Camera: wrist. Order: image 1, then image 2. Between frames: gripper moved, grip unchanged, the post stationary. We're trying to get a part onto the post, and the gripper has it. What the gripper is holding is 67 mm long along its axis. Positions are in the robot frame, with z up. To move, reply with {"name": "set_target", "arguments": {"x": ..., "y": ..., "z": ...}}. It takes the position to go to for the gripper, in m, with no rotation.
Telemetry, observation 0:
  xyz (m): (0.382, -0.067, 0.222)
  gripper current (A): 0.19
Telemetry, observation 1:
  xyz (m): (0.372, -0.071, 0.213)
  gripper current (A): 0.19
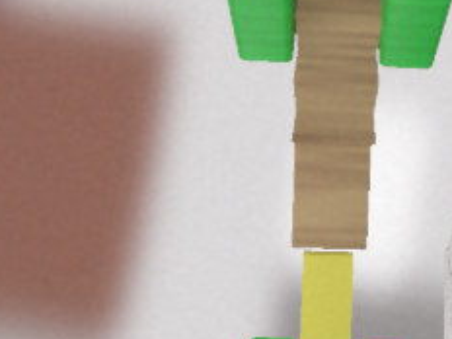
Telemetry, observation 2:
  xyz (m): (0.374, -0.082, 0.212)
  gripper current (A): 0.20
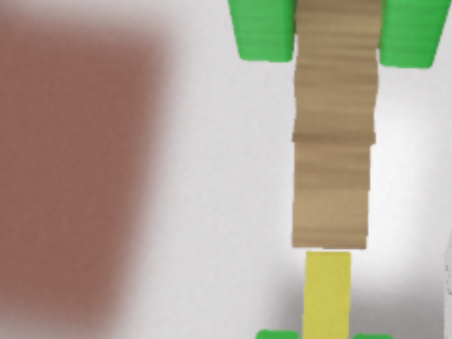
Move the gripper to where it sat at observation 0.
{"name": "set_target", "arguments": {"x": 0.382, "y": -0.067, "z": 0.222}}
